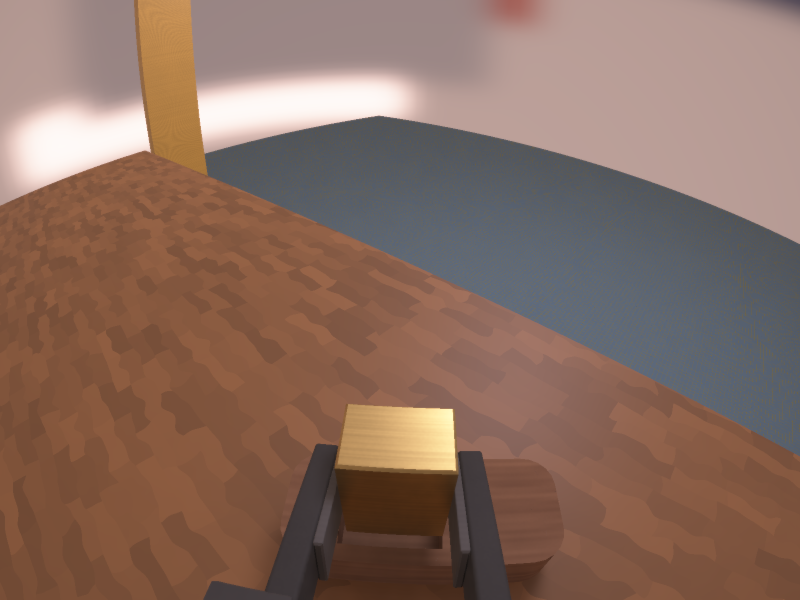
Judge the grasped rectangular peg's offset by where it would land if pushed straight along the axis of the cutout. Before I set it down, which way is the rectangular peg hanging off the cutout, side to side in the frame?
Right
